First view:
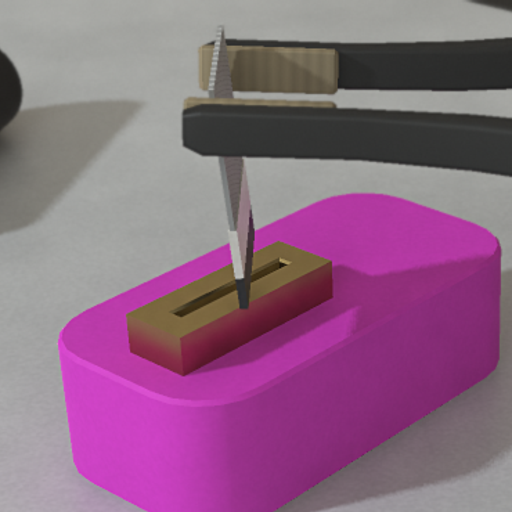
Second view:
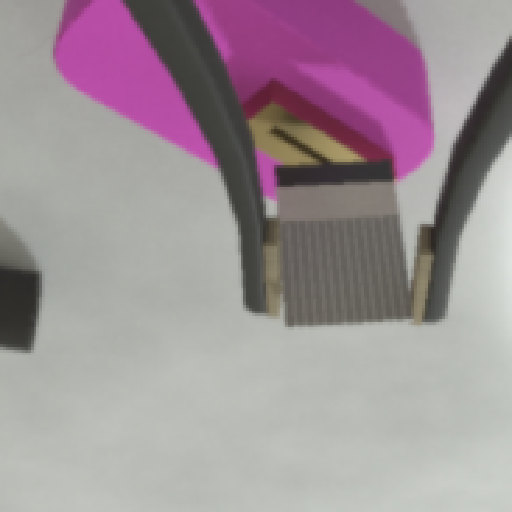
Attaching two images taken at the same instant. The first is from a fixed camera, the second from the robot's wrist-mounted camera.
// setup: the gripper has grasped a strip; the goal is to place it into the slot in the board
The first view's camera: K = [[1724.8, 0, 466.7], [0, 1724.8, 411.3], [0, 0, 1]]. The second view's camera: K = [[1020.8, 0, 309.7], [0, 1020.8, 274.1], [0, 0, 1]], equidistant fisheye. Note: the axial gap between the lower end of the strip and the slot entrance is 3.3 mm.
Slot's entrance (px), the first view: [231, 286]
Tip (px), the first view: [247, 270]
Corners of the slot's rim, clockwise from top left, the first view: [172, 311], [279, 259], [288, 262], [181, 315]
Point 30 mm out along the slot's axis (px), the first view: [213, 40]
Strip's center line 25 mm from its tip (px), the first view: [217, 69]
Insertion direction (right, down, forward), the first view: [-0.01, 0.86, 0.52]
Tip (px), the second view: [333, 164]
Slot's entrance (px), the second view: [317, 158]
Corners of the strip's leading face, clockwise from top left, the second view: [274, 165], [391, 159], [391, 163], [274, 169]
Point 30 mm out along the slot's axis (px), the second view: [317, 327]
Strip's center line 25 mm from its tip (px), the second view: [349, 313]
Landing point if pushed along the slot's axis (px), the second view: [332, 148]
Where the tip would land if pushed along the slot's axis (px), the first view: [249, 295]
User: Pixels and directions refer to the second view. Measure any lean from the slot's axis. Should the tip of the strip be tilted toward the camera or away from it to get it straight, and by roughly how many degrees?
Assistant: Away from the camera, 4°
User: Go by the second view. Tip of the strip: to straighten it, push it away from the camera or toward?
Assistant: Away
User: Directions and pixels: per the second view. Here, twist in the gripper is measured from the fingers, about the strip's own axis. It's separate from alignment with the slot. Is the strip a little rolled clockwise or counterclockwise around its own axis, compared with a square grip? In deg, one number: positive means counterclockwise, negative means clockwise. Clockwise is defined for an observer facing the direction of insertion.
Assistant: 0
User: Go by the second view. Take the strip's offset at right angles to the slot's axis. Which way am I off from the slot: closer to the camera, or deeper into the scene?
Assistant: Closer to the camera.
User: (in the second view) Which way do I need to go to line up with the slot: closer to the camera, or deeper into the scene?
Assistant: Deeper into the scene.
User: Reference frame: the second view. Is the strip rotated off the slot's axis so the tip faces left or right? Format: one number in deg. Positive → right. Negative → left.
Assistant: -4
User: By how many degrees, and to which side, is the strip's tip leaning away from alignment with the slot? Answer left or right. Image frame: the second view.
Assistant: 4 degrees, left
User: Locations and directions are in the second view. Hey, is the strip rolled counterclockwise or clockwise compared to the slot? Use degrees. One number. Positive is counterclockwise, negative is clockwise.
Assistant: 42
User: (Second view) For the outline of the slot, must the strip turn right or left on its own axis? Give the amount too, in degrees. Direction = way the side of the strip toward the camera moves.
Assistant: Right, 42°
